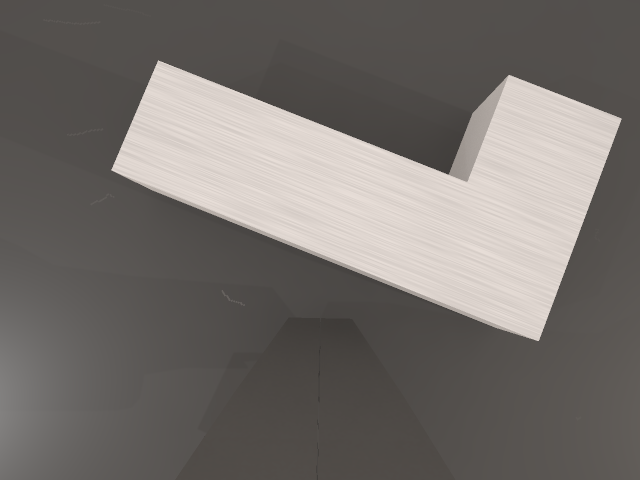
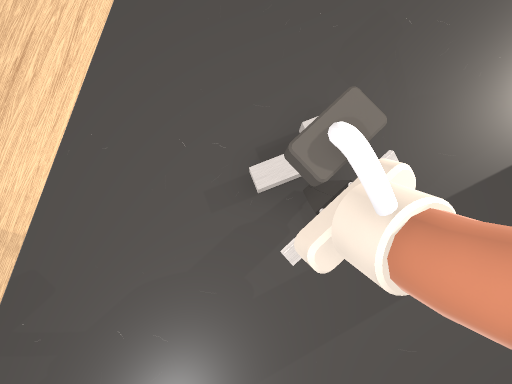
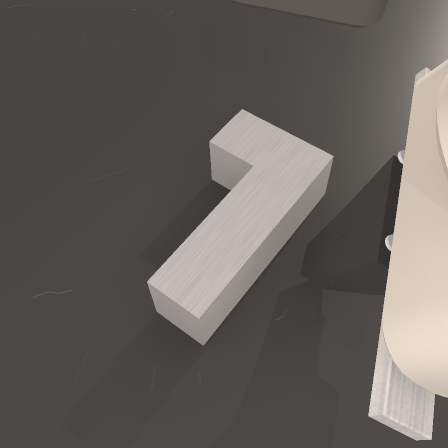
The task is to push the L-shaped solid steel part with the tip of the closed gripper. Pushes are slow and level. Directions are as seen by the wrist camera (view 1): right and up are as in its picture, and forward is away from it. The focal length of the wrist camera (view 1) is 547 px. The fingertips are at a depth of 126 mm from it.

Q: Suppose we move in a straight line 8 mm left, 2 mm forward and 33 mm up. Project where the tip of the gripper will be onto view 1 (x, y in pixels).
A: (287, 196)

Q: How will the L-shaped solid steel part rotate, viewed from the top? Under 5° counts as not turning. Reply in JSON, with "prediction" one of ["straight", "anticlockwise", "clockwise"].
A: {"prediction": "clockwise"}
